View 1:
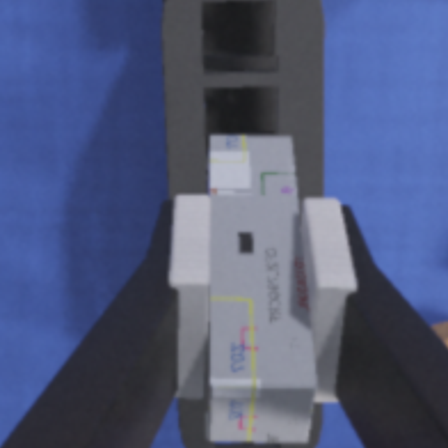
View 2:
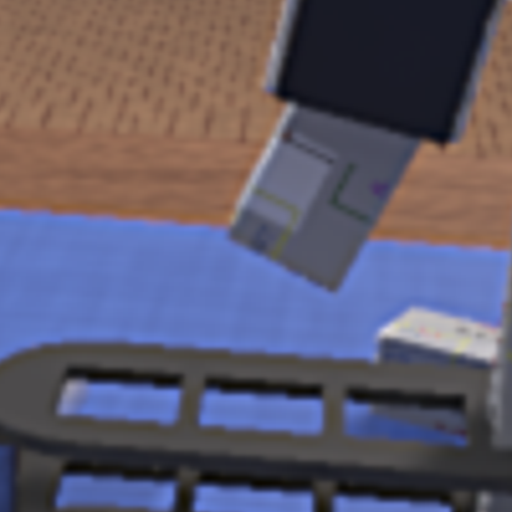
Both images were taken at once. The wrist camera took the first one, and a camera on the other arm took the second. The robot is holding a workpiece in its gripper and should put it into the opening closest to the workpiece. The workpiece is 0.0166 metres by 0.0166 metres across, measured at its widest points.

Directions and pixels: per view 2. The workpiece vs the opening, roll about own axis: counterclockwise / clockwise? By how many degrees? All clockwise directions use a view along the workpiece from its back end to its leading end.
clockwise, 3°
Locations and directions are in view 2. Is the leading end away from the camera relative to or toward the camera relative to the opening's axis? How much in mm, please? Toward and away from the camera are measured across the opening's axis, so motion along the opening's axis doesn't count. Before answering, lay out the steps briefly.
View 2: leading end at (285, 247), opening at (262, 403)
View 1: leading end at (248, 164), opening at (241, 122)
Let g be the gap along the axis, d the offset away from view 2's camera, and s the offset to the right in view 2
s ≈ 1.5 mm
In view 2 it looks 21.3 mm out along the axis: 0.92 g + 0.4 d = 21.3
In view 1 it looks 0.7 mm across the axis (right is positive): 1.0 d - 0.06 s = 0.7
Solving: g = 22.8 mm, d = 0.8 mm
Final answer: away, 0.8 mm
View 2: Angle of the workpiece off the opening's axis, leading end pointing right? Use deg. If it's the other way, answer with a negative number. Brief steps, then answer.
Leading end at (285, 247)
10 mm back along its center line: (320, 183)
If it were straight, that would be at (291, 175)
The difference has a component of 29.2 px right
At about 7.51 px/mm, that's 29.2 / 7.51 = 3.9 mm
Its back end leans asin(3.9 / 10) = 23° that way, so its leading end points left
Final answer: -23
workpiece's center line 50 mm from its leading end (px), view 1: (258, 376)
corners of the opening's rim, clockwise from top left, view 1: (203, 87), (277, 85), (278, 155), (205, 157)
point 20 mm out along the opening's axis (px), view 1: (244, 152)
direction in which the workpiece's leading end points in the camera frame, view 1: [0.01, -0.62, 0.79]
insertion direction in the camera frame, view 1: [0.01, -0.26, 0.96]
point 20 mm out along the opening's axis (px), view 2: (272, 269)
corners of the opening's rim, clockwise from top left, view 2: (205, 375), (324, 384), (321, 433), (197, 424)
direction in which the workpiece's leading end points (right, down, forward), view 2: [-0.42, 0.76, 0.50]
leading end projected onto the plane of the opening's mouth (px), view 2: (273, 402)
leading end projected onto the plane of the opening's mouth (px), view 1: (244, 128)
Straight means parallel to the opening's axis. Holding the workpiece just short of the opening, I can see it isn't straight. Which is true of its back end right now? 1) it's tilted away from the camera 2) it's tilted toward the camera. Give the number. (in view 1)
1
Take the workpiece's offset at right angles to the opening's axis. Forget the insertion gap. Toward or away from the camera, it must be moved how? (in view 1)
Toward the camera
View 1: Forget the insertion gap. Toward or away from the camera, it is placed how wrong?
Too far away from the camera
